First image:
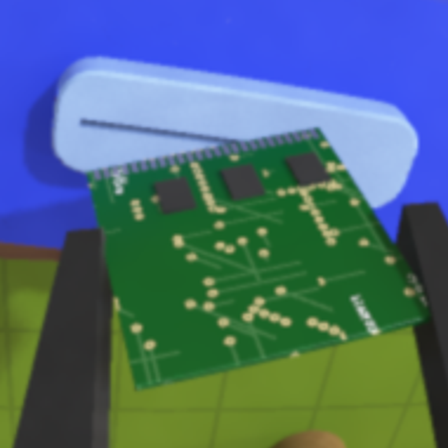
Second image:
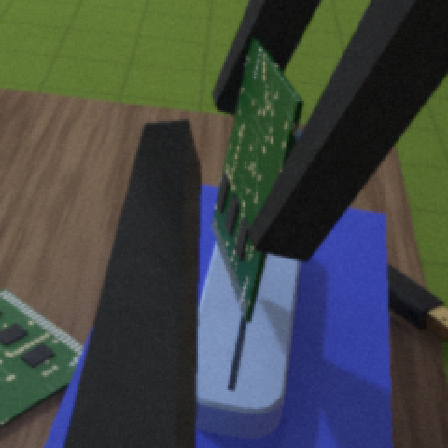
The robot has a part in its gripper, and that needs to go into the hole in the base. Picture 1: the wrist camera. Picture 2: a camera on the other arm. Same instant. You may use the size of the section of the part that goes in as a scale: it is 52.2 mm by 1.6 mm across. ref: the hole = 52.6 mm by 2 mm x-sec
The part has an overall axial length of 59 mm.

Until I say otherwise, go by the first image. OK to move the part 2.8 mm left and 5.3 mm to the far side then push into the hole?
Not yet. Tilt the part's rear end 5.7° left and 7.2° to the near side, pivoting on its leading end. Turn it 16.8° clockwise, as seen from its rear end. Then make that move, and guide it straight in.
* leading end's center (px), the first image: (205, 150)
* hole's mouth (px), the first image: (189, 136)
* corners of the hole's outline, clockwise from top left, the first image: (81, 118), (292, 147), (290, 155), (80, 126)
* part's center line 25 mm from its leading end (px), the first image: (237, 222)
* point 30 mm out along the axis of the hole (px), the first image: (204, 203)
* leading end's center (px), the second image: (228, 270)
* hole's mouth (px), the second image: (242, 326)
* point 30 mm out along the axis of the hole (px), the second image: (256, 237)
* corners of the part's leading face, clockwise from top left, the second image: (210, 227), (216, 227), (250, 321), (244, 321)
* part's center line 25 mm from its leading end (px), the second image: (247, 187)
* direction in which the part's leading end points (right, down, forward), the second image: [-0.20, 0.92, 0.33]
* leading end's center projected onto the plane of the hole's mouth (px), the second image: (222, 321)
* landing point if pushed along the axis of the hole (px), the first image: (195, 114)
